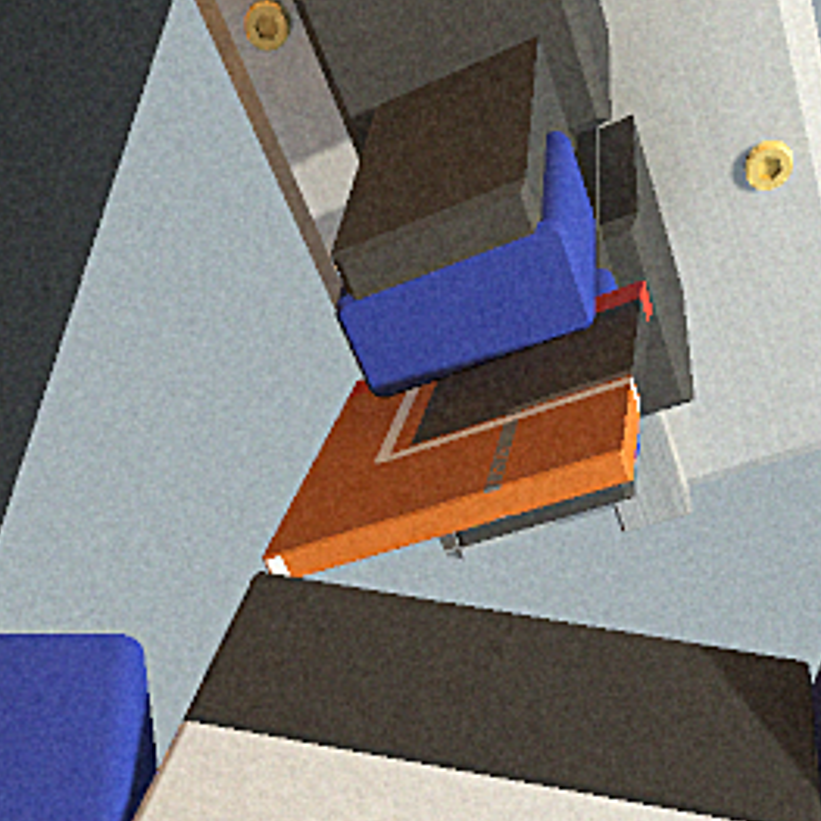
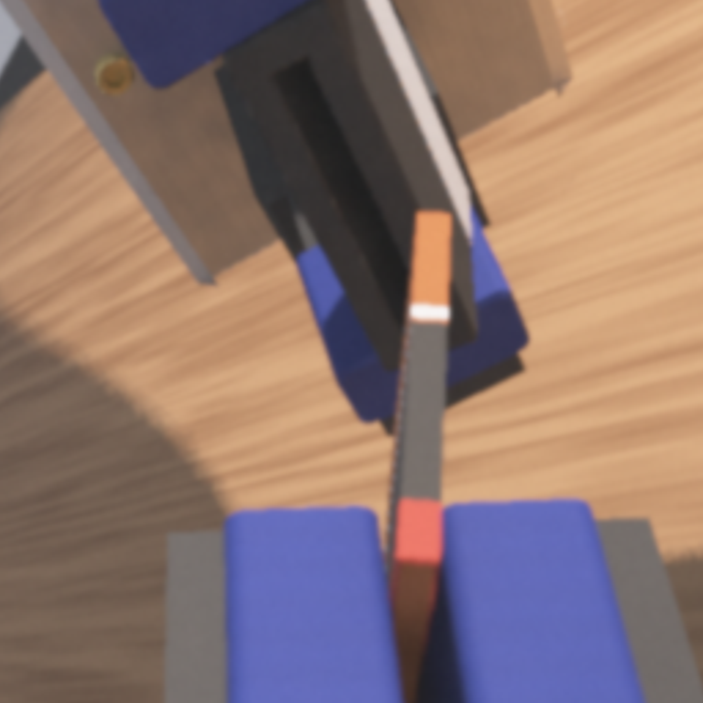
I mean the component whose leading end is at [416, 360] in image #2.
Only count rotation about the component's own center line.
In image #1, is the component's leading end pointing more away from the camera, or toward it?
Toward

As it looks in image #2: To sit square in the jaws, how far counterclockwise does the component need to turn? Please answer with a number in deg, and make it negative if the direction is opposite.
1
